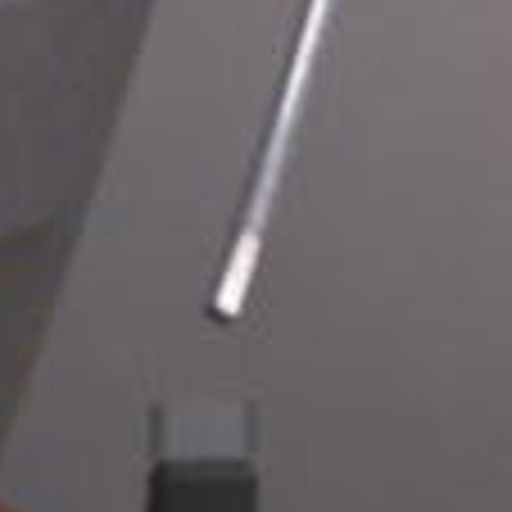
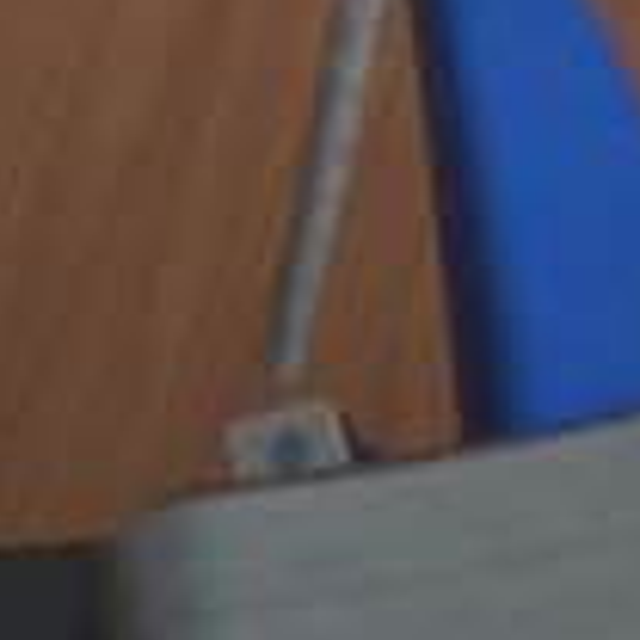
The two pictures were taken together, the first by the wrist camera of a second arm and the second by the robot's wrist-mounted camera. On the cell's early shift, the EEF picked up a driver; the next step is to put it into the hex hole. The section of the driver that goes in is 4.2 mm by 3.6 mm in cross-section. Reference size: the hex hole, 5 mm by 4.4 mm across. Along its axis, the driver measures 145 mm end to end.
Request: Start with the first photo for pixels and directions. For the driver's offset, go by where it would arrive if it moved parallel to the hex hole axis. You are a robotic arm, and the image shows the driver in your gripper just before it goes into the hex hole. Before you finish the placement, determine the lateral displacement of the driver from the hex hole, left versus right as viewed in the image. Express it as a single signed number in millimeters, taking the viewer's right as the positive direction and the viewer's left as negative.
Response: +1 mm
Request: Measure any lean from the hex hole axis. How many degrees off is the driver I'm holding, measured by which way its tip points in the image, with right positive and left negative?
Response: -17°
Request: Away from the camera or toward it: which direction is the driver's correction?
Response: Toward the camera.
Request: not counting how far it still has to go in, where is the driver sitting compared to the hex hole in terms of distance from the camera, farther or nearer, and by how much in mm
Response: farther, 8 mm
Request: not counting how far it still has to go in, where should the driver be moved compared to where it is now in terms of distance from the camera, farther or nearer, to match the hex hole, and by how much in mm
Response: nearer, 8 mm
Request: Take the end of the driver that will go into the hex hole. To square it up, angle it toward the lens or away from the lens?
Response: Away from the lens
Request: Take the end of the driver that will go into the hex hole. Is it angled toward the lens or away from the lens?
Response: Toward the lens
